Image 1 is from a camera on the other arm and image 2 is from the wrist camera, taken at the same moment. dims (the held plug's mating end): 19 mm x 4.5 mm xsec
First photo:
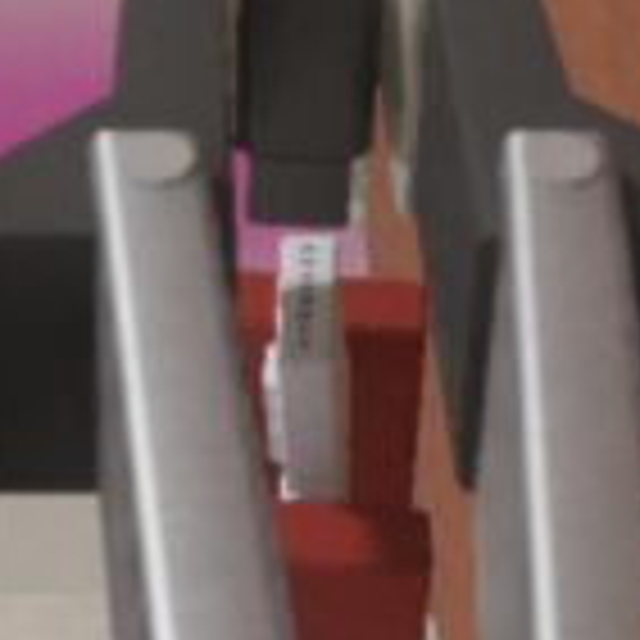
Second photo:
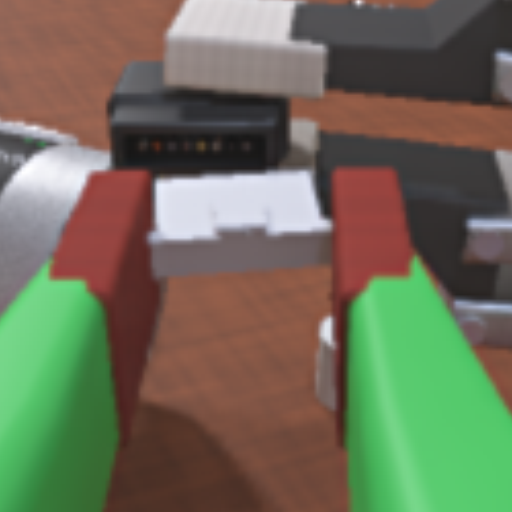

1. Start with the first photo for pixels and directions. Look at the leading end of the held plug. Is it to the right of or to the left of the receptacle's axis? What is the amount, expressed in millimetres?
right, 1.0 mm
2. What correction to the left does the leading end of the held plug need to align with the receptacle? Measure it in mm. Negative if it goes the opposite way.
1.0
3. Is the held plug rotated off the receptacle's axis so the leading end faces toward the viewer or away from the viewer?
away
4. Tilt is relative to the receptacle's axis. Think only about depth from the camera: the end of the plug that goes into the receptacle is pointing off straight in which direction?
Away from the camera
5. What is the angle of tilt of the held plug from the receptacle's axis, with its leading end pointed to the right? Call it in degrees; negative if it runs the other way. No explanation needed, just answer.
-6
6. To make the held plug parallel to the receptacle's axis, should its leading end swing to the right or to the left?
right
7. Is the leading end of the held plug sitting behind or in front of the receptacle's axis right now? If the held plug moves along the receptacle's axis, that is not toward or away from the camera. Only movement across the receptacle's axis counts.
in front
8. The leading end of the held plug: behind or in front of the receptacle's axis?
in front
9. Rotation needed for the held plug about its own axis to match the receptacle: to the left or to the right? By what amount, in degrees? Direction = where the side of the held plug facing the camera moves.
0°
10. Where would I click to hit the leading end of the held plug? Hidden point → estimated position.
[306, 294]
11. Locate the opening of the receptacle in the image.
[300, 144]
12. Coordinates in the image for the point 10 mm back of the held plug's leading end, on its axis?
[314, 400]
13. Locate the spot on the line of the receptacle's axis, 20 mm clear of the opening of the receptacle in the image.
[291, 337]
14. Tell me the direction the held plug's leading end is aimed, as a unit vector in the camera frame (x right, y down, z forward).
[-0.09, -0.92, -0.37]
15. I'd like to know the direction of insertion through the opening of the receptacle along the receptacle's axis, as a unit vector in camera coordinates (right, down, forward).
[0.00, -0.87, -0.50]
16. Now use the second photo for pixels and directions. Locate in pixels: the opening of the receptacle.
[193, 150]
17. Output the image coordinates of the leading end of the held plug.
[233, 190]
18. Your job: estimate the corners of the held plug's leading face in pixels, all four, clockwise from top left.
[155, 179], [309, 169], [308, 200], [157, 210]
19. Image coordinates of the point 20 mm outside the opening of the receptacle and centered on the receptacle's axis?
[177, 216]
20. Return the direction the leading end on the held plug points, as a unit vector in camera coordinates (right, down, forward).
[-0.11, -0.57, 0.82]
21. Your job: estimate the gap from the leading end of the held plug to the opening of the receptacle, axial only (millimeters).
10.5 mm
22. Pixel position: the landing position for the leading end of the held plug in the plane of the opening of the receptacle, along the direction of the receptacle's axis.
[237, 157]
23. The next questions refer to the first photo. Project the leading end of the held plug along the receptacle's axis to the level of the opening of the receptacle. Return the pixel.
[311, 189]
